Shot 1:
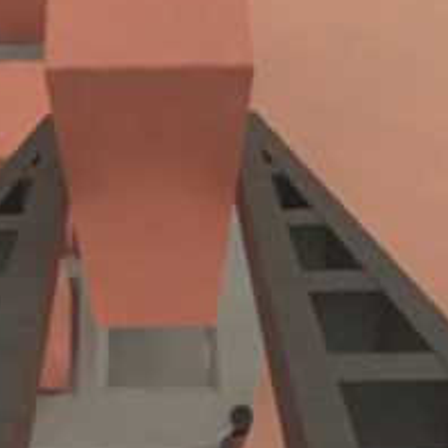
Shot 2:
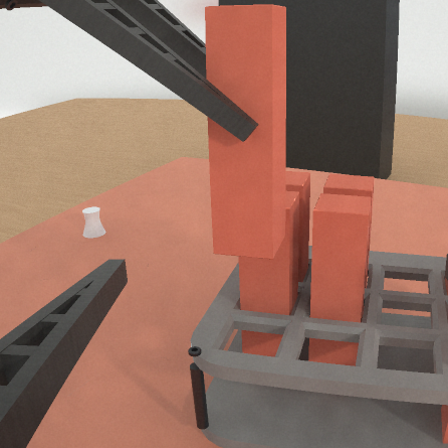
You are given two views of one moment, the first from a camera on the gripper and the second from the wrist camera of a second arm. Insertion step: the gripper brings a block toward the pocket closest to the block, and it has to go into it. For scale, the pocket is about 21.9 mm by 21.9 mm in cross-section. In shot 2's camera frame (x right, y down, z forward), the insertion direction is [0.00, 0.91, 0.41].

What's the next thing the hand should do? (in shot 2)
It's lined up and straight, so guide it straight in.
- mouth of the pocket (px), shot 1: (156, 333)
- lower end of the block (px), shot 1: (154, 269)
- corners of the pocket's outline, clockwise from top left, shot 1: (106, 284), (205, 283), (210, 384), (105, 385)
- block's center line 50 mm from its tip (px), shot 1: (151, 133)
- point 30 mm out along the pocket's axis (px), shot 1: (156, 284)
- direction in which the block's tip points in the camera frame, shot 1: [0.02, 0.52, 0.85]
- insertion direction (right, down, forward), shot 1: [0.01, 0.52, 0.85]
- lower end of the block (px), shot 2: (250, 244)
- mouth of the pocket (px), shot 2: (253, 334)
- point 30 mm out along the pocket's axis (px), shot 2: (251, 264)
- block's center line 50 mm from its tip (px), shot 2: (248, 103)
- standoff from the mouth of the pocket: 38 mm
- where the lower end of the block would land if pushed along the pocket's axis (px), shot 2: (253, 333)
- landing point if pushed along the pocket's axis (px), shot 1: (155, 333)
